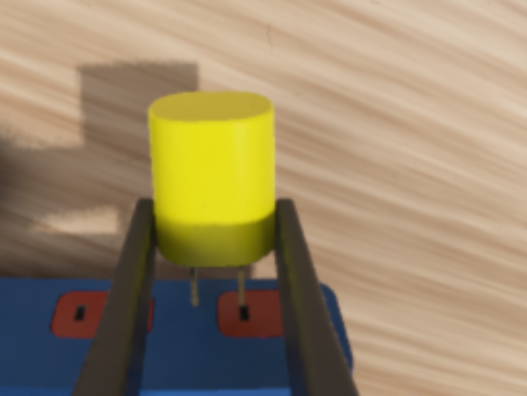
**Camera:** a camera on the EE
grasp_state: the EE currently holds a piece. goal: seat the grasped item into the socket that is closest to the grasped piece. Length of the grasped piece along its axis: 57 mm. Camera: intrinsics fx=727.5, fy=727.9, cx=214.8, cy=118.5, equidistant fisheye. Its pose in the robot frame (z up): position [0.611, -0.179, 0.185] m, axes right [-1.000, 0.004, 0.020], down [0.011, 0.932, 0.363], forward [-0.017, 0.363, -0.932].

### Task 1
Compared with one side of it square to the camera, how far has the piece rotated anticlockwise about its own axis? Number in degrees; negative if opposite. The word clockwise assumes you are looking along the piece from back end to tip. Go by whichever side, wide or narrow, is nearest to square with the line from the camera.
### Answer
-1
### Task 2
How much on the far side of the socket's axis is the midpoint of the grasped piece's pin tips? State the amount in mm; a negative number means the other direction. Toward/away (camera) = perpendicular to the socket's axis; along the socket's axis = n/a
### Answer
4
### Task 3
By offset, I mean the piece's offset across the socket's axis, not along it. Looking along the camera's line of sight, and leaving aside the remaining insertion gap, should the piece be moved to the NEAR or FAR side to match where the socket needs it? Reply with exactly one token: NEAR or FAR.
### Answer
NEAR
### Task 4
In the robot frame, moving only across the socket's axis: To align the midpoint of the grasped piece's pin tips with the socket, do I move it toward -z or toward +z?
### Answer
+z
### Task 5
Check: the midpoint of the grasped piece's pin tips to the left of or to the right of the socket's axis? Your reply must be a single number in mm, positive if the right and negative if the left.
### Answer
-14
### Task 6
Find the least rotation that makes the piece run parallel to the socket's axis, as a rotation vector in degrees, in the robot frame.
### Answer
[-3, 0, -2]
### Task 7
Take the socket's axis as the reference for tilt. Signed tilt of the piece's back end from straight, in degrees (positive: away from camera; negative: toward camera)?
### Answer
+3°
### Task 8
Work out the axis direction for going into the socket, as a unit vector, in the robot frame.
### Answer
[0.00, 1.00, 0.00]
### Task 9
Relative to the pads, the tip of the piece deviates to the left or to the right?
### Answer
Right
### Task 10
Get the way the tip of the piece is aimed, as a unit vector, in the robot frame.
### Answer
[-0.03, 1.00, 0.06]
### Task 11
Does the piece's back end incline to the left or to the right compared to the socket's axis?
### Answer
Left
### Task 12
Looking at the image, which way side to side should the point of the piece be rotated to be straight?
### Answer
Left
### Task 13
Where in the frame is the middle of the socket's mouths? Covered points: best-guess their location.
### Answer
x=267, y=312
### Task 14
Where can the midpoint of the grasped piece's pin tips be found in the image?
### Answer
x=218, y=300
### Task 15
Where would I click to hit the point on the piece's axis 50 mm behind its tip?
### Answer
x=211, y=130
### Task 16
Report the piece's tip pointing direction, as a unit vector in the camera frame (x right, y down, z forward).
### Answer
[0.03, 0.95, 0.31]
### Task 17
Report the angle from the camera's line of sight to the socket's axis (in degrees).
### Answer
54°
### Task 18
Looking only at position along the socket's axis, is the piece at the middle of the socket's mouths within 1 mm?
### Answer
Yes
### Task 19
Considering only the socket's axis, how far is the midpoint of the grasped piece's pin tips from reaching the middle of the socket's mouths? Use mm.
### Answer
1 mm
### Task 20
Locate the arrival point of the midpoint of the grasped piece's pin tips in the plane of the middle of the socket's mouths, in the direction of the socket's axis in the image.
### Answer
x=218, y=301
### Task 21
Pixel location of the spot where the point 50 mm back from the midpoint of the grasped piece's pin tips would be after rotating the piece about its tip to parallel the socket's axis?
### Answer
x=217, y=133
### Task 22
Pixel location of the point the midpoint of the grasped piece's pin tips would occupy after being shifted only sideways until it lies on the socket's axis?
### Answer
x=267, y=310
